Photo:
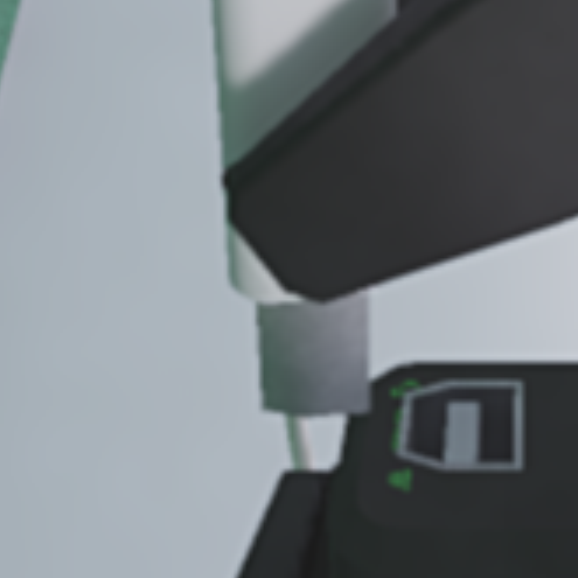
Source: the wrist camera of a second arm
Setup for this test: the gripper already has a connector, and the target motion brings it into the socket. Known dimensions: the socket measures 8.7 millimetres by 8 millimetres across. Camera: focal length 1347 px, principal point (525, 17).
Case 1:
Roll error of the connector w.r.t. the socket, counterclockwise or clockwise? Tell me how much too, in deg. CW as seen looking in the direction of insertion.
12 degrees counterclockwise
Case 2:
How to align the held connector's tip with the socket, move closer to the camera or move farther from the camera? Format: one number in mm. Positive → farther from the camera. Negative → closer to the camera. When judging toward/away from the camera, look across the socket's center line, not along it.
+1
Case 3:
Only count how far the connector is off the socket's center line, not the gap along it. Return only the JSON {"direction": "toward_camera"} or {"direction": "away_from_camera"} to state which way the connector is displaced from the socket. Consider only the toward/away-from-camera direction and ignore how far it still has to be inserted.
{"direction": "toward_camera"}
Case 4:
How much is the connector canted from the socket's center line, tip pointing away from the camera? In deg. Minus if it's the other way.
+3
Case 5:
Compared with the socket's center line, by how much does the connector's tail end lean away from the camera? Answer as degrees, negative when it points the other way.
-3
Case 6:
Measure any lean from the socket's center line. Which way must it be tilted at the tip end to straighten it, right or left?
right
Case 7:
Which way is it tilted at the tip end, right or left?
left
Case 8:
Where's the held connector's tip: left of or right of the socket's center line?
Left
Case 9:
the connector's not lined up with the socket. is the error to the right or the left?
to the left
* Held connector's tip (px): (312, 379)
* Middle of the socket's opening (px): (461, 423)
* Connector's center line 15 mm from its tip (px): (307, 204)
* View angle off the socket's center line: 49 degrees
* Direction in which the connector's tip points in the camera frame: [-0.05, 0.89, 0.45]
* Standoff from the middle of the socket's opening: 6 mm
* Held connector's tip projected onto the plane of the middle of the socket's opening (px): (317, 446)
